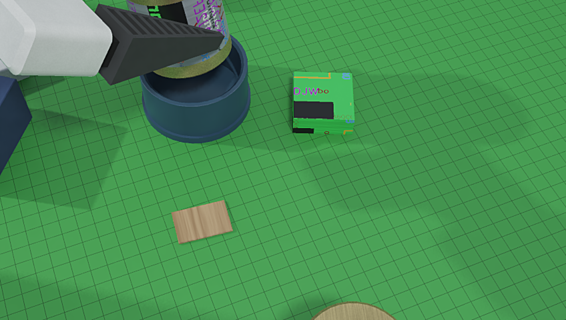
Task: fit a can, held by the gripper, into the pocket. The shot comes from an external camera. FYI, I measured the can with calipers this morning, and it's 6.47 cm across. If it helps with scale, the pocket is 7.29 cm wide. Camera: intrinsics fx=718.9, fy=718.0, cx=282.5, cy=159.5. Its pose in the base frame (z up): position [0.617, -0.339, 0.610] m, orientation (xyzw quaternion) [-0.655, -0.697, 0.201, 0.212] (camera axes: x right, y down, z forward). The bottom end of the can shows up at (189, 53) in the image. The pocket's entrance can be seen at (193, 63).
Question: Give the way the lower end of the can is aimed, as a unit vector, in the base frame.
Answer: [0.19, 0.18, -0.96]

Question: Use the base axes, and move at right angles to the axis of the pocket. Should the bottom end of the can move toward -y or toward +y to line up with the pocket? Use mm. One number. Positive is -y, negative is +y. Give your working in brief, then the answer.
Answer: Move to the right ≈ 1.7 mm, along [-0.20, 0.98, 0.00]
Move away from the viewer ≈ -2.1 mm, along [-0.98, -0.20, 0.00]
y: 1.7 × 0.98 + -2.1 × -0.2 = 2.1 mm
=> -2.1

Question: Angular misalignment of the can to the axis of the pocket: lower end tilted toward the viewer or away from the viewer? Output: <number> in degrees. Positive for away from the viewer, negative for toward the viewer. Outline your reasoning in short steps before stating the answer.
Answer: If it were straight, the can would be seen about 43° from end-on
It's seen about 56° from end-on
Its top leans 56 - 43 = 13° away from the viewer, so its lower end points toward the viewer
=> -13

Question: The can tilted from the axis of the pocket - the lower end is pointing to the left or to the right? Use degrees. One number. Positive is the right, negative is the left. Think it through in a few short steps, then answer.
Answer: Lower end at (189, 53)
30 mm back along its center line: (180, 19)
If it were straight, that would be at (186, 24)
The difference has a component of 6.0 px to the left
At about 1.4 px/mm, that's 6.0 / 1.4 = 4.3 mm
Its top leans asin(4.3 / 30) = 8° that way, so its lower end points to the right
=> 8

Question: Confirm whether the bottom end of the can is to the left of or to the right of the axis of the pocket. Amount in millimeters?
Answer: left, 1.7 mm

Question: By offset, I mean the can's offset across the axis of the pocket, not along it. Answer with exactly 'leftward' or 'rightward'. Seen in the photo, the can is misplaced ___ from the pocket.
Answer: leftward

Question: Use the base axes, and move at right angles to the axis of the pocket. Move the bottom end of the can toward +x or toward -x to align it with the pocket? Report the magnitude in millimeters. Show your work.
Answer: Move to the right ≈ 1.7 mm, along [-0.20, 0.98, 0.00]
Move away from the viewer ≈ -2.1 mm, along [-0.98, -0.20, 0.00]
x: 1.7 × -0.2 + -2.1 × -0.98 = 1.7 mm
=> +x, 1.7 mm

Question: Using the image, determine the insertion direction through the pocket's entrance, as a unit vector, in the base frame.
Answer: [0.00, 0.00, -1.00]
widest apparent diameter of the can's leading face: 81 px
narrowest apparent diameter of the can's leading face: 46 px
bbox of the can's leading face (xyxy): [150, 29, 229, 78]
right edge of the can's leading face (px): (229, 44)
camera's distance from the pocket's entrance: 55.4 cm
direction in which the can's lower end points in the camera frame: [0.14, 0.71, 0.69]
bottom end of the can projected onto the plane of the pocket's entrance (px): (190, 61)
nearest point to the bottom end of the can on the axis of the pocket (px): (192, 54)
